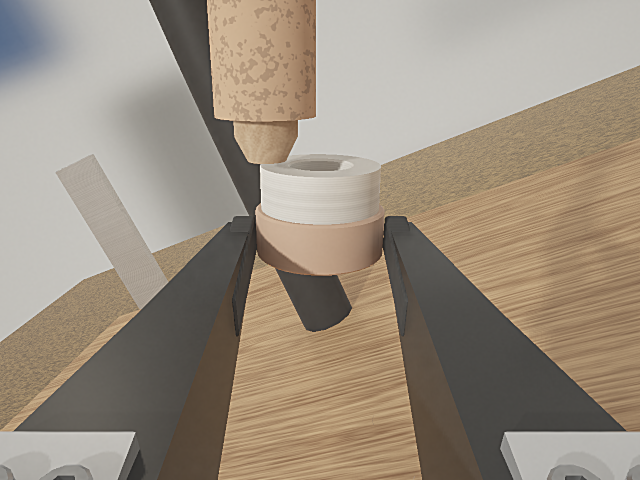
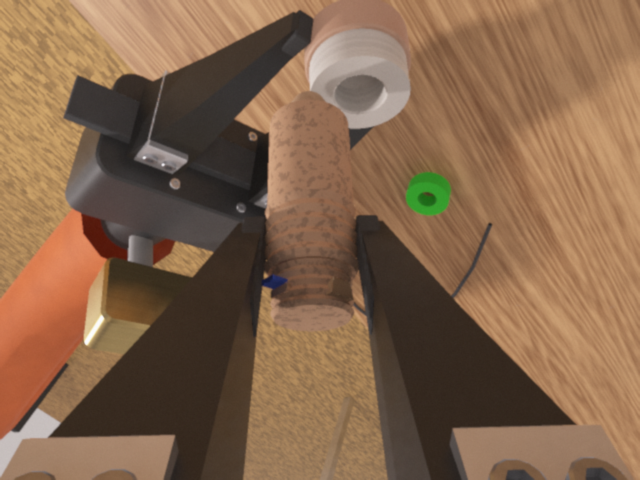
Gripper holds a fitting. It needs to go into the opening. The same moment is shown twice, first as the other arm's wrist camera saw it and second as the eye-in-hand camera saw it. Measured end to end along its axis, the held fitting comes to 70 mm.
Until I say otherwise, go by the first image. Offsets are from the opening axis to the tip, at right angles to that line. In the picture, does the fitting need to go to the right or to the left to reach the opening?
It needs to go to the right.
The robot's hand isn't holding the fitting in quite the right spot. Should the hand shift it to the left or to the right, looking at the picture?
It should shift it to the right.
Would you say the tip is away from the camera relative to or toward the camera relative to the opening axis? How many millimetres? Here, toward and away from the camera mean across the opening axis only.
Toward, 8.9 mm
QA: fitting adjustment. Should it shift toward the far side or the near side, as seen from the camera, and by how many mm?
Far side, 8.9 mm
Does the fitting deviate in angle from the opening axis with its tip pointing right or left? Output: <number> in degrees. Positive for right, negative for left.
0
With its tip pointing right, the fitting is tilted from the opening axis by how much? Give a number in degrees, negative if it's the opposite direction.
0
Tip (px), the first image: [267, 160]
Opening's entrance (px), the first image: [320, 164]
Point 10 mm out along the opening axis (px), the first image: [321, 124]
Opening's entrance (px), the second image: [360, 95]
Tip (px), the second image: [308, 101]
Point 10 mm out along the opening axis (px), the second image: [362, 120]
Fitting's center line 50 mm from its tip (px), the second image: [311, 246]
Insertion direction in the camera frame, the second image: [-0.02, -0.88, 0.47]
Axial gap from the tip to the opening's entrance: 2.6 mm
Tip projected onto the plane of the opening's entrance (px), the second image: [308, 95]
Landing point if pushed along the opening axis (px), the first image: [267, 171]
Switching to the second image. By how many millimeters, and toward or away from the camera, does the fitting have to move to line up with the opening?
1.3 mm away from the camera.
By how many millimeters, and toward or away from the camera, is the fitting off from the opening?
1.3 mm toward the camera.
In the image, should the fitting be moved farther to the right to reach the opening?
Yes
